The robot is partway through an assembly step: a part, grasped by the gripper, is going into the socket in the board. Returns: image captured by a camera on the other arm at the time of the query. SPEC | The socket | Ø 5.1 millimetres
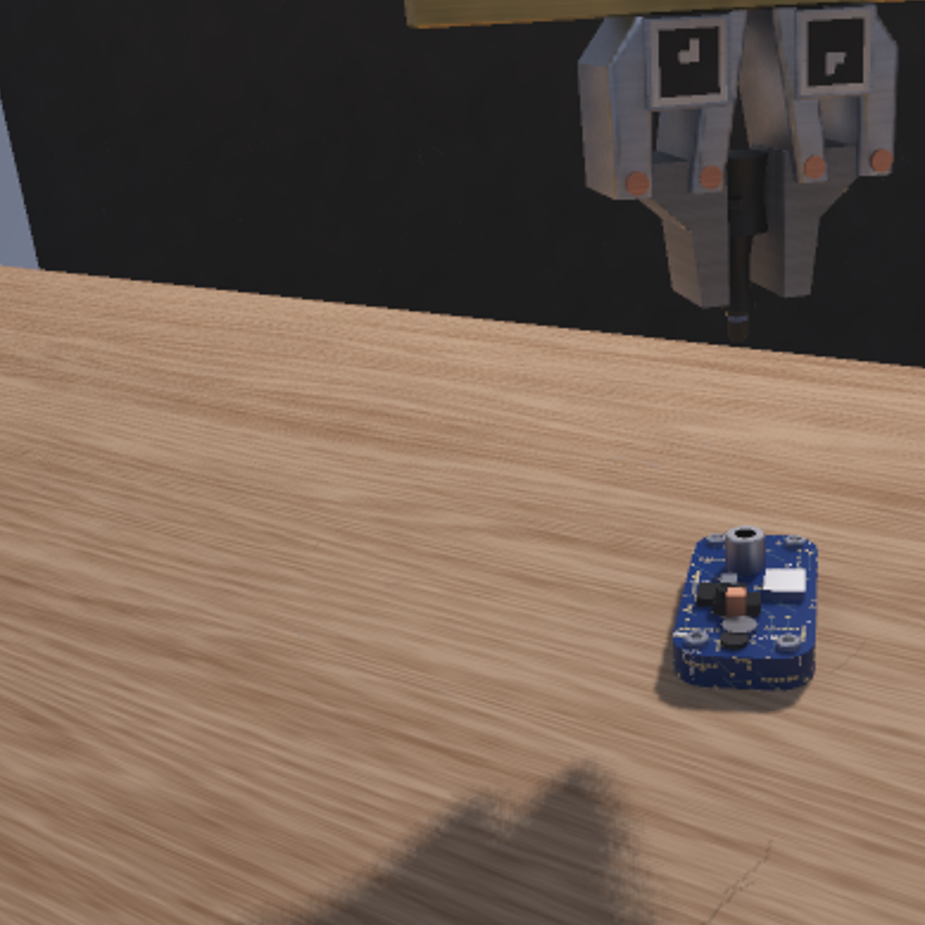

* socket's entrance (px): [745, 533]
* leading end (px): [737, 340]
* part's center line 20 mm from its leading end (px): [736, 250]
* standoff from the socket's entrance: 46.4 mm
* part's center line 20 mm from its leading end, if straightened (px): [736, 250]
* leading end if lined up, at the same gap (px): [743, 341]
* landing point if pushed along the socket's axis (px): [740, 532]
